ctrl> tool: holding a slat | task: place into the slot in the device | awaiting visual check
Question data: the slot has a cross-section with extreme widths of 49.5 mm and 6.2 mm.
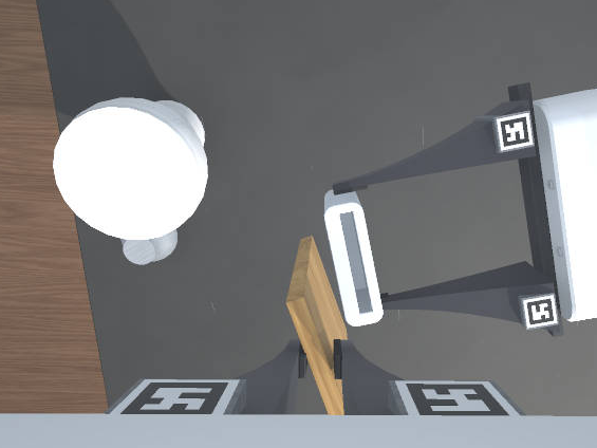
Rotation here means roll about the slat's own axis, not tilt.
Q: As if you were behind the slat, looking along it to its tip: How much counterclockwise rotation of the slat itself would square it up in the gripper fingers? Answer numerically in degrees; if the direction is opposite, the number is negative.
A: -20.0

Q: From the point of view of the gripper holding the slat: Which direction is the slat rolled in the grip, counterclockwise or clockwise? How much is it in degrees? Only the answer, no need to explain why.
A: Counterclockwise, 20.0°

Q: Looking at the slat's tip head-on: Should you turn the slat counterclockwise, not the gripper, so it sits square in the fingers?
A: Yes

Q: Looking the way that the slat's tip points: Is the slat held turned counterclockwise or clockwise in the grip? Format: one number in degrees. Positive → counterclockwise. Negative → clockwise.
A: 20.0
